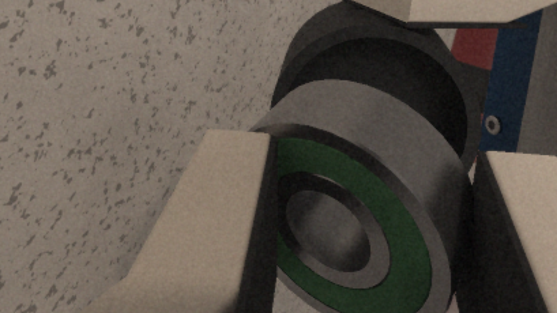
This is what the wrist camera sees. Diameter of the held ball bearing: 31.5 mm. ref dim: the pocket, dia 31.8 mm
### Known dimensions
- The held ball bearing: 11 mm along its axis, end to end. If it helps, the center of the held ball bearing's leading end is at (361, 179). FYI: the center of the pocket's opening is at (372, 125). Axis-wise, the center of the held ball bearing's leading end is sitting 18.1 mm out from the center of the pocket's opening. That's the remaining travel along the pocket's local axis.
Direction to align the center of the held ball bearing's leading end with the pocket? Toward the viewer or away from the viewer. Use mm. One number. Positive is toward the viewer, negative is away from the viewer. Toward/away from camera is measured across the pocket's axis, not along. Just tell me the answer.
-0.4
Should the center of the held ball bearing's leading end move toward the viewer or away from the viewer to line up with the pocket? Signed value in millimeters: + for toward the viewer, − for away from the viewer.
-0.4
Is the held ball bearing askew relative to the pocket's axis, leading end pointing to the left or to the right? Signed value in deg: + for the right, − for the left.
28.2
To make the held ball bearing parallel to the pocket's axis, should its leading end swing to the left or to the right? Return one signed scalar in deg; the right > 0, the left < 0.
-28.2
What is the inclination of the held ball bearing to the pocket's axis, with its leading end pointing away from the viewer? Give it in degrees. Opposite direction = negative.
-9.1
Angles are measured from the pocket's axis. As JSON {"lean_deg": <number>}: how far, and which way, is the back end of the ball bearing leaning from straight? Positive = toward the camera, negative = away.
{"lean_deg": -9.1}
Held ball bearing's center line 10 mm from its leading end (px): (328, 228)
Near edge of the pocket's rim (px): (362, 37)
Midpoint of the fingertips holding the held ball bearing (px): (369, 217)
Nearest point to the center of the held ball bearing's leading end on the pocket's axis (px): (381, 181)
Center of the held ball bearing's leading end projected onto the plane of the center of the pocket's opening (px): (357, 124)
